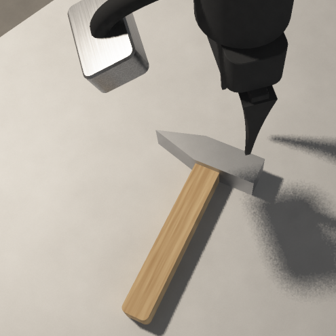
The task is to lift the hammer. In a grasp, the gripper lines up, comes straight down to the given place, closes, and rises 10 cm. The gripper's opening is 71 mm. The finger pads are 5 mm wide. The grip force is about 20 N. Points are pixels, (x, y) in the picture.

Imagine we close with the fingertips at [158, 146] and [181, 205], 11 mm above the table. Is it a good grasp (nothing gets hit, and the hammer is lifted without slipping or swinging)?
No.
